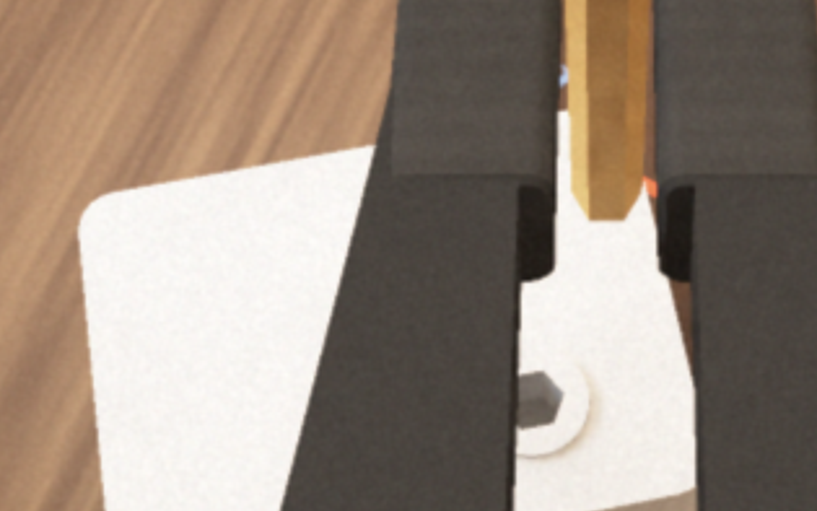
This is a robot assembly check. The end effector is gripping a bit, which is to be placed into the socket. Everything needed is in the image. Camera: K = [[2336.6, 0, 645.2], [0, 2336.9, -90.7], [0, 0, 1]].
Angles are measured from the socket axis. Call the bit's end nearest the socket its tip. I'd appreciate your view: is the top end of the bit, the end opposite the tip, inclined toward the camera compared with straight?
Yes
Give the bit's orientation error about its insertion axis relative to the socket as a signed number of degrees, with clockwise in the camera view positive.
12°
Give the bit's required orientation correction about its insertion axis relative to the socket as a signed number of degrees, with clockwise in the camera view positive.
-12°
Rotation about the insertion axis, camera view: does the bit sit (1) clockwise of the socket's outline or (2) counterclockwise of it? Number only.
1
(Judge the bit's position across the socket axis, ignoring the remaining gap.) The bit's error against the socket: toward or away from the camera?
Away
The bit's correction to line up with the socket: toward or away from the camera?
Toward
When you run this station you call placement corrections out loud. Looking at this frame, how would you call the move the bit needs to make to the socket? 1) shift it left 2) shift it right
1
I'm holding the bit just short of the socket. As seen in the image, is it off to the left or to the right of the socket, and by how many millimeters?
To the right, 7.8 mm
